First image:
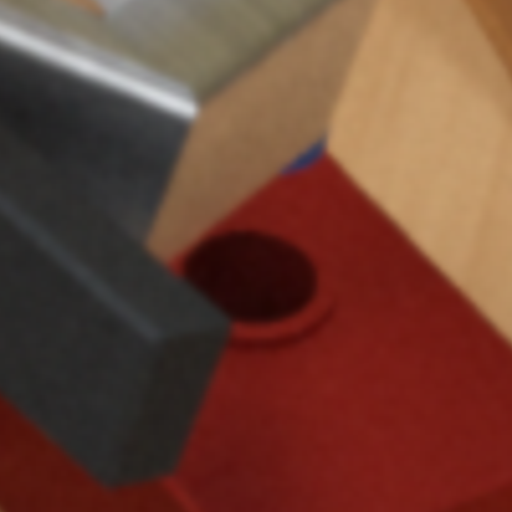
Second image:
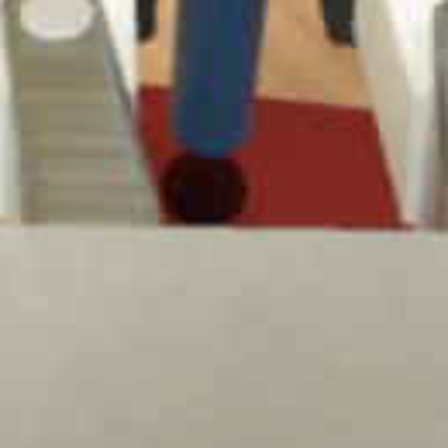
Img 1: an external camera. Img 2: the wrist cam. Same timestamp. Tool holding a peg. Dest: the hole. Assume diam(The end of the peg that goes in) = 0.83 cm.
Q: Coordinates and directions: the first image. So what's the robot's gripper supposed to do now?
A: It's lined up and straight, so slide it straight in.
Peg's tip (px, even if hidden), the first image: x=264, y=139
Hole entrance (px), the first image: x=249, y=277
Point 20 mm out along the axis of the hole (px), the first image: x=276, y=47
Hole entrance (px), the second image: x=203, y=187
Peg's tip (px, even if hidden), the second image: x=209, y=122
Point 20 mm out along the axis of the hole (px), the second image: x=213, y=76
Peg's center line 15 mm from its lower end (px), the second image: x=218, y=31
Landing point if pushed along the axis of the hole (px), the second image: x=203, y=188
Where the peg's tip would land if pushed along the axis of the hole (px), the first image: x=248, y=277
